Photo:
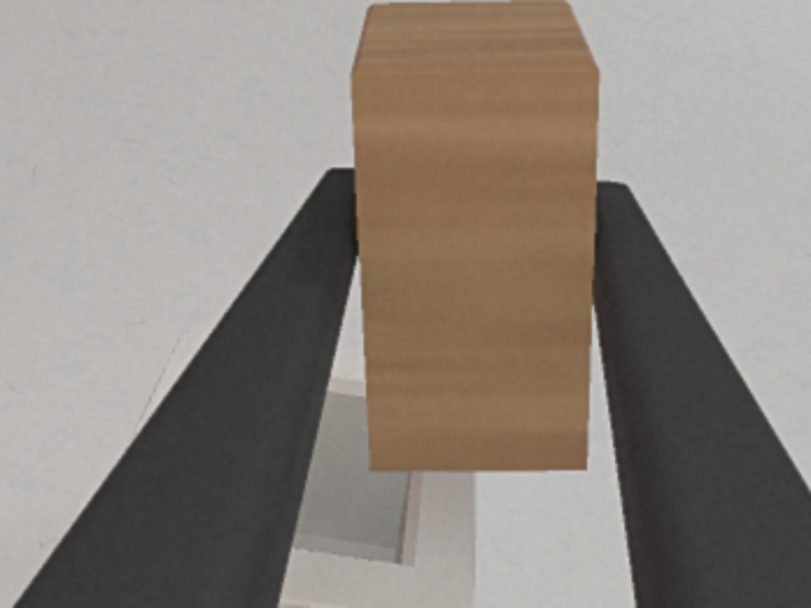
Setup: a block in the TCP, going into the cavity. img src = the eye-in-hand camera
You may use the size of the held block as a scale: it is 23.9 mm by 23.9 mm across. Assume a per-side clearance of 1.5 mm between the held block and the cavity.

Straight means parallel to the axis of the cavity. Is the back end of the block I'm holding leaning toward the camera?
No.
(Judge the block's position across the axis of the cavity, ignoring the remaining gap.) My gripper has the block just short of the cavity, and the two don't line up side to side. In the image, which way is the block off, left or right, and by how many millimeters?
Right, 20 mm
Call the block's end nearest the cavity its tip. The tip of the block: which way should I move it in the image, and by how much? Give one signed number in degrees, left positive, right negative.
9°
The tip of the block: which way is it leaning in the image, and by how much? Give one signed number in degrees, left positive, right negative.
-9°
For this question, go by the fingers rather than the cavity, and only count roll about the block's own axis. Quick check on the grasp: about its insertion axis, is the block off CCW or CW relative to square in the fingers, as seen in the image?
CCW
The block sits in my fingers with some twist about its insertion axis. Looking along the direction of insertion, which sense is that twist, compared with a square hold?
Counterclockwise
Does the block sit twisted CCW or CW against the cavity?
It sits twisted 3° CCW.
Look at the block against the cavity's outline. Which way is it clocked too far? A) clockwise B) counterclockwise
B
